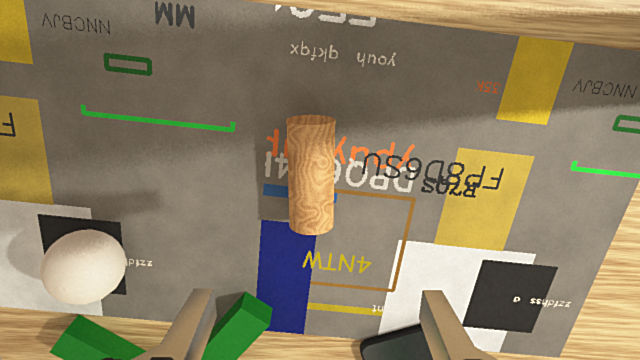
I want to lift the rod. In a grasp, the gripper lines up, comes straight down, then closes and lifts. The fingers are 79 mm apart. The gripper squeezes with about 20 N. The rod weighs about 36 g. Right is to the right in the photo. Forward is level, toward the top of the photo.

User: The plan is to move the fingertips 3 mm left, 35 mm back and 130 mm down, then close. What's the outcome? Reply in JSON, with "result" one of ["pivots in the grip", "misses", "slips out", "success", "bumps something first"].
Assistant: {"result": "success"}

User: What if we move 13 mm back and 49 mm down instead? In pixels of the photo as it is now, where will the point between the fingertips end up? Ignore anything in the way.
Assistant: (318, 261)

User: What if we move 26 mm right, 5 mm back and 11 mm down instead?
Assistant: (380, 295)

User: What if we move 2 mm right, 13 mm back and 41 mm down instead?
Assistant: (322, 269)

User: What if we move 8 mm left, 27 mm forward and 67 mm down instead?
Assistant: (304, 176)

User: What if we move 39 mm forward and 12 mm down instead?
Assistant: (317, 198)
